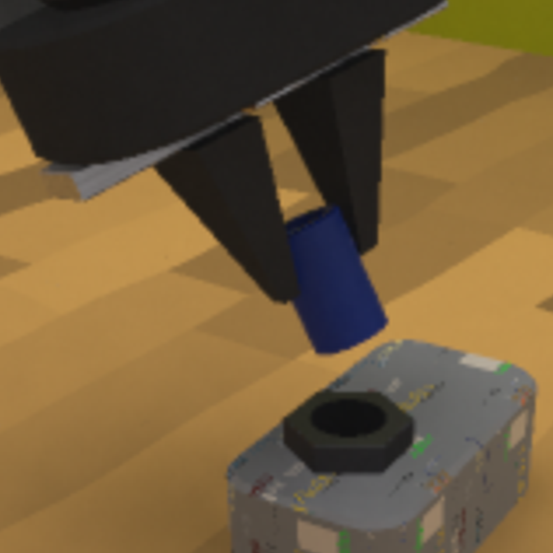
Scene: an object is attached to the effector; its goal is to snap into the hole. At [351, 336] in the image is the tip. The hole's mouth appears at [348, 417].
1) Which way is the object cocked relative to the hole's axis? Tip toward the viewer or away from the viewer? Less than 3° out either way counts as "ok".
Toward
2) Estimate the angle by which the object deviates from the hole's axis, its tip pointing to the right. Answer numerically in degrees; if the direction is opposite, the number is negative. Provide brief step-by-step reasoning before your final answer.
Tip at [351, 336]
20 mm back along its center line: [316, 259]
If it were straight, that would be at [351, 256]
The difference has a component of 35.5 px to the left
At about 4.34 px/mm, that's 35.5 / 4.34 = 8.2 mm
Its back end leans asin(8.2 / 20) = 24° that way, so its tip points to the right
=> +24
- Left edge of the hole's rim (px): [309, 417]
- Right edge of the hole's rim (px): [387, 417]
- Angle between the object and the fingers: 9°
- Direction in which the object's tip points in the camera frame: [0.40, 0.82, 0.41]
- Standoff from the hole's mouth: 22.7 mm
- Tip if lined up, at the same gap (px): [348, 334]
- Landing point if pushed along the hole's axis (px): [351, 419]
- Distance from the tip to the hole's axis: 1.3 mm
